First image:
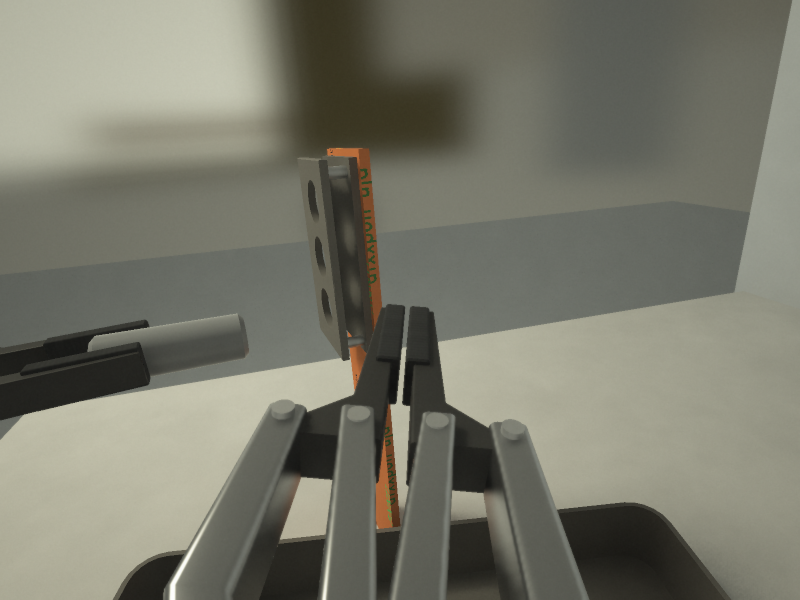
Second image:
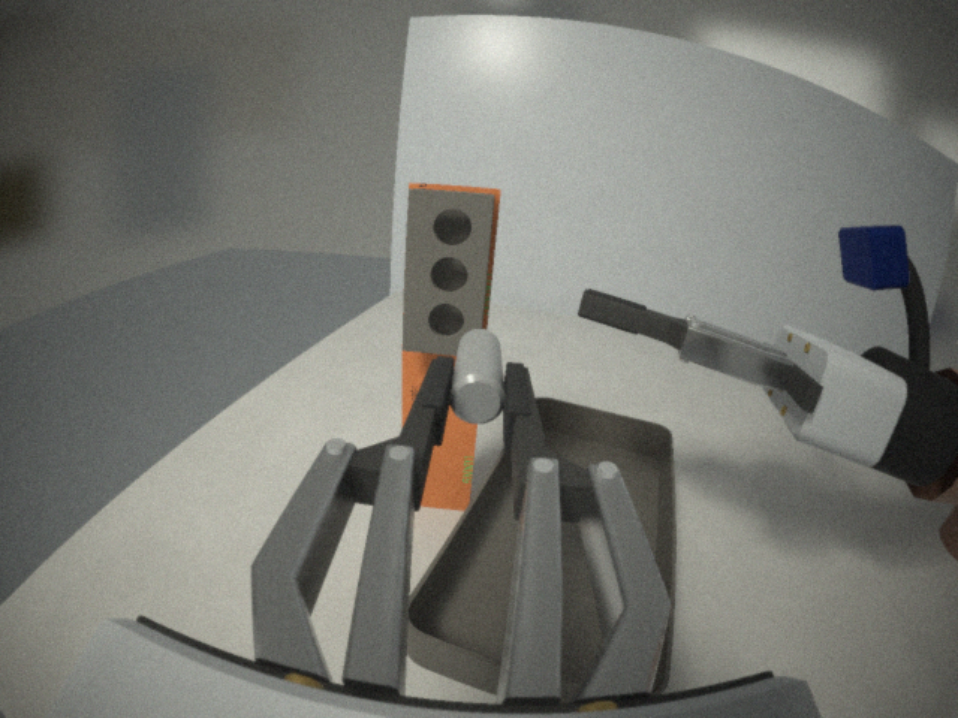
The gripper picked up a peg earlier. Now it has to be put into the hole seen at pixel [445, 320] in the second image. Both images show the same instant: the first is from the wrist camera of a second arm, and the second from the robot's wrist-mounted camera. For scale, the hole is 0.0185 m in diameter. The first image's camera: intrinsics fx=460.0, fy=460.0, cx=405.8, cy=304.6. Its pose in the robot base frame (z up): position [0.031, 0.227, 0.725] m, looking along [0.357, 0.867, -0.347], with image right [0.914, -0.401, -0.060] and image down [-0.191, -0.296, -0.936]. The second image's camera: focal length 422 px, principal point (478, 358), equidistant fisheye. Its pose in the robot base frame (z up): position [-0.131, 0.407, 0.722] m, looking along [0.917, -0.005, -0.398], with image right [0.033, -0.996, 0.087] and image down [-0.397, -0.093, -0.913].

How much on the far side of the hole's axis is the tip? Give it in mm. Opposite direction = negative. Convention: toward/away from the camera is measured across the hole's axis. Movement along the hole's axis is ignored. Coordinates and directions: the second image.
-4.2
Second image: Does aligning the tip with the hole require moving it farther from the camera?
yes
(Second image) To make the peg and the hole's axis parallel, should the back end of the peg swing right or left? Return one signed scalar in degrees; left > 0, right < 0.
0
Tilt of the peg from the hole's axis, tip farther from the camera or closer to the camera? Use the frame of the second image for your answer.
farther
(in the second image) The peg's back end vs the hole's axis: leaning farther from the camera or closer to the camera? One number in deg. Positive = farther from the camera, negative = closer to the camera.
-2
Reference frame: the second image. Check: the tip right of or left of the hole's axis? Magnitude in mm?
17.9 mm right
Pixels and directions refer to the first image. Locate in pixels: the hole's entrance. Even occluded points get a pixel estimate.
(326, 307)
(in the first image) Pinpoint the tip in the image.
(245, 335)
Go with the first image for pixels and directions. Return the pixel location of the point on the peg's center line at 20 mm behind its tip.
(190, 345)
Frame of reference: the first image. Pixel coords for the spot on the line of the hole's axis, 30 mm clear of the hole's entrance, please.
(259, 321)
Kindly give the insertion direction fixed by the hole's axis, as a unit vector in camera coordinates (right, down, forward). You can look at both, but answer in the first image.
[0.91, -0.19, 0.36]
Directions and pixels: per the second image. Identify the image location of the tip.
(479, 347)
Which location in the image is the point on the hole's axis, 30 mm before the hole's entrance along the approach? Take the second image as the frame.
(438, 342)
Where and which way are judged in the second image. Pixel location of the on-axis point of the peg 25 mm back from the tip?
(478, 370)
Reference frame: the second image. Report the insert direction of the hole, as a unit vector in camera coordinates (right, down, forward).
[0.03, -0.40, 0.92]
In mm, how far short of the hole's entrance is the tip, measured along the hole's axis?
37.1 mm
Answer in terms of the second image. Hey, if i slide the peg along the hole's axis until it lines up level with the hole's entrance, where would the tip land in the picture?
(481, 320)
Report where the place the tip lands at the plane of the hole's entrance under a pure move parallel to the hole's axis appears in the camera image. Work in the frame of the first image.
(337, 316)
